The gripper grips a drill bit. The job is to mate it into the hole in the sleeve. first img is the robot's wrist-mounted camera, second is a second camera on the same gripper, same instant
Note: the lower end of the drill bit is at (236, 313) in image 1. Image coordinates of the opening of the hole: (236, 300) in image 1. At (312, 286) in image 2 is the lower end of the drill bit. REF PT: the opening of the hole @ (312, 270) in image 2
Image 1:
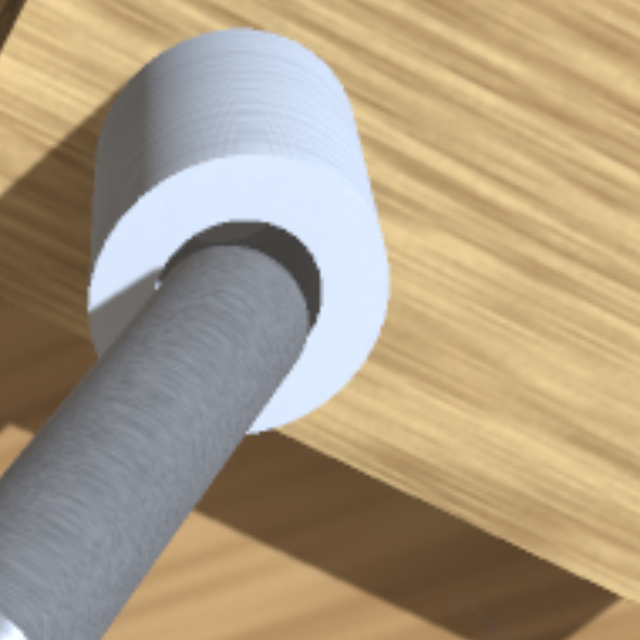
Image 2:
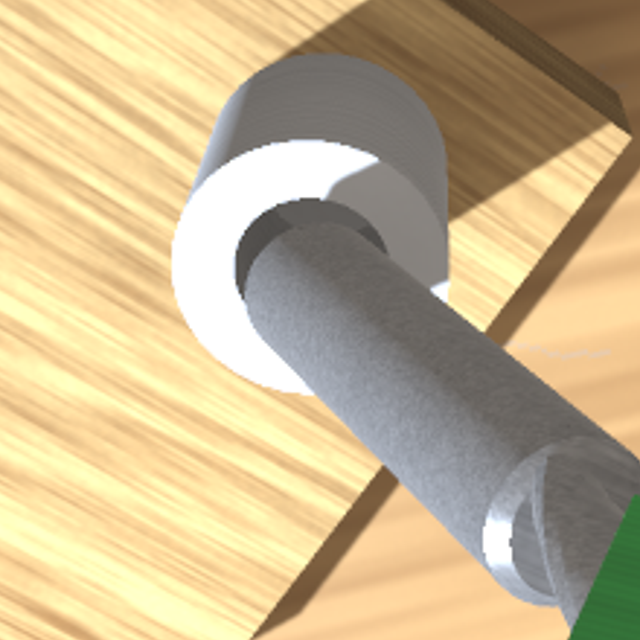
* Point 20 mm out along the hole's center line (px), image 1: (249, 438)
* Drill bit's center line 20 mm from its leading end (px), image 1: (119, 465)
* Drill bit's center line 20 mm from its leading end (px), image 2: (417, 383)
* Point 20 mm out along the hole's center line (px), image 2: (295, 376)
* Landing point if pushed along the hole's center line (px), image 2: (314, 274)
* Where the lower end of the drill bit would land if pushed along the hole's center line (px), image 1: (235, 296)
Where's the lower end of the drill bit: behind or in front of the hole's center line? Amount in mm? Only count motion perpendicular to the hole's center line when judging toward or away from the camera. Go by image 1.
0.3 mm in front
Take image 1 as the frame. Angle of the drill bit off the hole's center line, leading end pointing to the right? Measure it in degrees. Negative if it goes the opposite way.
20.7
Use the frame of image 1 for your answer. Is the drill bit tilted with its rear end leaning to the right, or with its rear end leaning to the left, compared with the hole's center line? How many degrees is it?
20.7 degrees left
